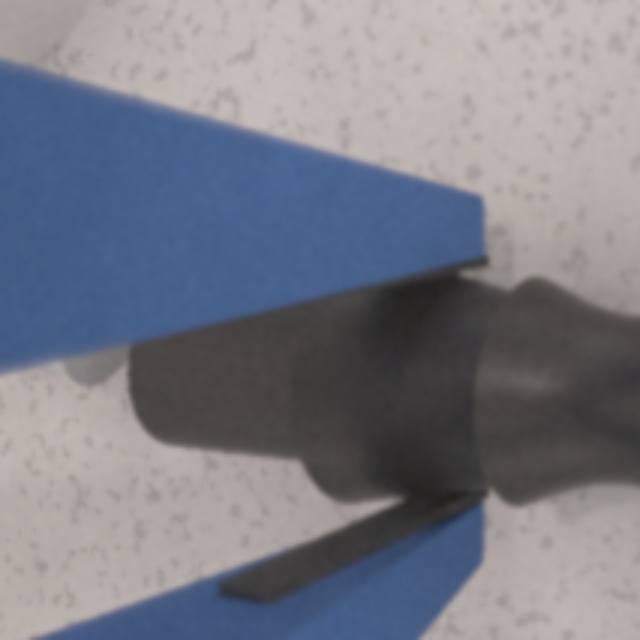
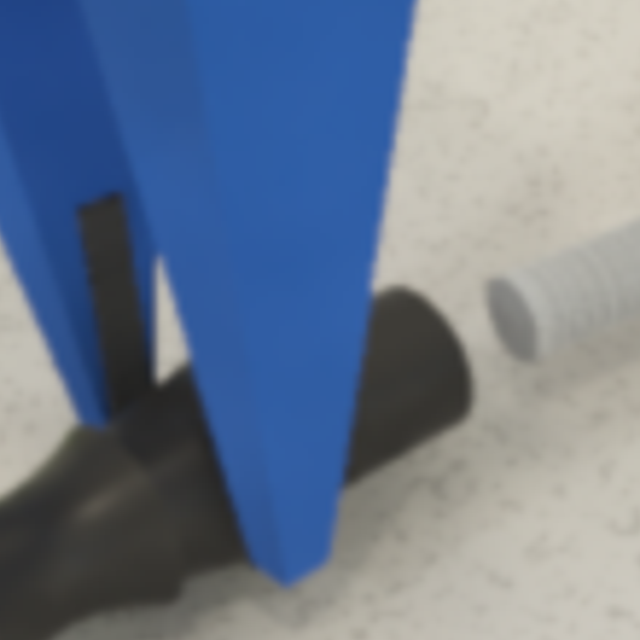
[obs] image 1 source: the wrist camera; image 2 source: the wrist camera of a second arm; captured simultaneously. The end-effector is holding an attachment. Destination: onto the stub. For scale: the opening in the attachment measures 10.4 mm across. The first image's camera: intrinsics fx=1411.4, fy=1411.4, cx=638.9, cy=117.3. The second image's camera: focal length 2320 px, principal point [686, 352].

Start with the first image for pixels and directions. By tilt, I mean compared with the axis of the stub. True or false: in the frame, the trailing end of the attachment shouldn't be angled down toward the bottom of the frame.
False
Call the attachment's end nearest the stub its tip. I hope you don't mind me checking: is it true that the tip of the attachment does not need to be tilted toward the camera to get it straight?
No
